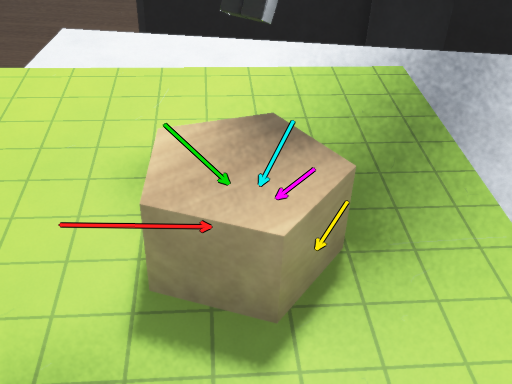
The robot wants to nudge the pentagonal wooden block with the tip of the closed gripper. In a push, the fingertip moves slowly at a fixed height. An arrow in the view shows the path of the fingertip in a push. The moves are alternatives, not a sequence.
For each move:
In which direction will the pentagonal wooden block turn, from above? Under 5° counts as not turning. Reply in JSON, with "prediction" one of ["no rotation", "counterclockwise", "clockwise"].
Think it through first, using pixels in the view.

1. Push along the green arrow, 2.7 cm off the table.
Center of mass: [241, 207]
Path: [165, 125] to [227, 183]
The line of the push goes through the center of mass.
That leaves almost no lever to turn it.
Answer: {"prediction": "no rotation"}

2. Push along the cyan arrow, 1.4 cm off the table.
Center of mass: [241, 207]
Path: [292, 121] to [260, 184]
The line of the push goes through the center of mass.
That leaves almost no lever to turn it.
Answer: {"prediction": "no rotation"}
